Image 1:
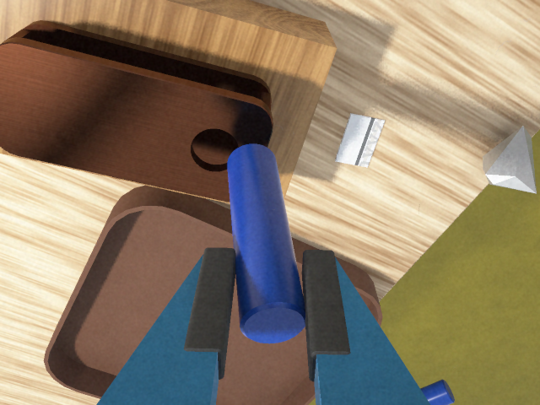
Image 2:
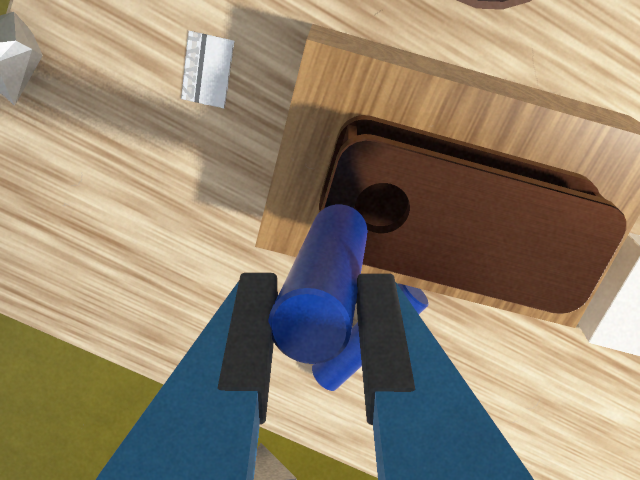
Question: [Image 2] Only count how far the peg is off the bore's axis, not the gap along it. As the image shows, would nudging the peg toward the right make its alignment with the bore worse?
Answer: No
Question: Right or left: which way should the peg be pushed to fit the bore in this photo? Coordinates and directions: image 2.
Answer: It should be pushed to the right.
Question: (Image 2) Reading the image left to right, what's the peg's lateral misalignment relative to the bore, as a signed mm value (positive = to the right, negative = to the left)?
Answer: -14 mm
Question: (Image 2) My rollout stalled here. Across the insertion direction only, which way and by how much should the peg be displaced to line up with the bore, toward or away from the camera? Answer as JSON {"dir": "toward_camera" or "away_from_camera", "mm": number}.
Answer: {"dir": "toward_camera", "mm": 1}
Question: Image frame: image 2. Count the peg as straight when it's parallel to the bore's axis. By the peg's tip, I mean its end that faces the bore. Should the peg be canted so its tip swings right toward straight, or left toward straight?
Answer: Left
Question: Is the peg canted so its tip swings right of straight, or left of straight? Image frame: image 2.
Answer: Right
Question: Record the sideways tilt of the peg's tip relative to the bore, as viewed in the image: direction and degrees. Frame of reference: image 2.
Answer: Right, 4°
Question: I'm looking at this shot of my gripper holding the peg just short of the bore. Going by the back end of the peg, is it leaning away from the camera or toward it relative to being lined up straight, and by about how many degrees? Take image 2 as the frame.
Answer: Toward the camera, 9°
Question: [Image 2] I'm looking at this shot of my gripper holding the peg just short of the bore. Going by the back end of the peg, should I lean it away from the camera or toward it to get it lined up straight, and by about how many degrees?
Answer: Away from the camera, 9°
